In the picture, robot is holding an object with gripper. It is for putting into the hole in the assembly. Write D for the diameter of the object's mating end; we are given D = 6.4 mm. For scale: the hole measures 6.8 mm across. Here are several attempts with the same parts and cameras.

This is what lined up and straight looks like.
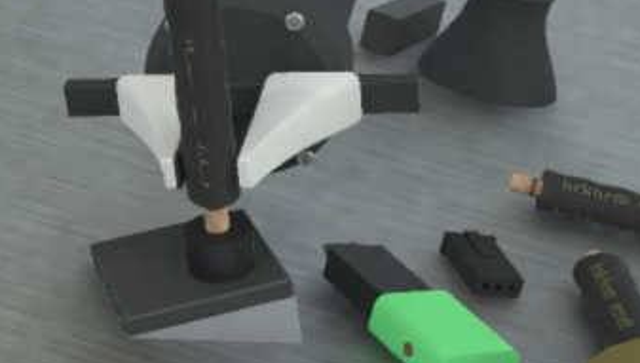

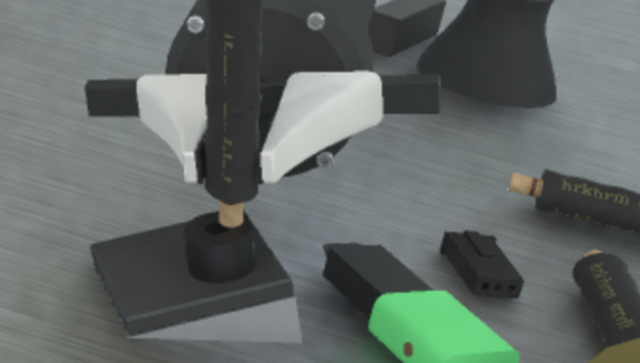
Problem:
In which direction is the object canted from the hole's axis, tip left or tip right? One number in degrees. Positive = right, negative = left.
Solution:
-6.0
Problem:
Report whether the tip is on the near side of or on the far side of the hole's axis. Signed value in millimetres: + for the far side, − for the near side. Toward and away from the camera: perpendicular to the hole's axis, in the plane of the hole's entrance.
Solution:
2.0
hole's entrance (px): [217, 228]
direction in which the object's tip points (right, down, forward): [0.01, 0.83, 0.56]
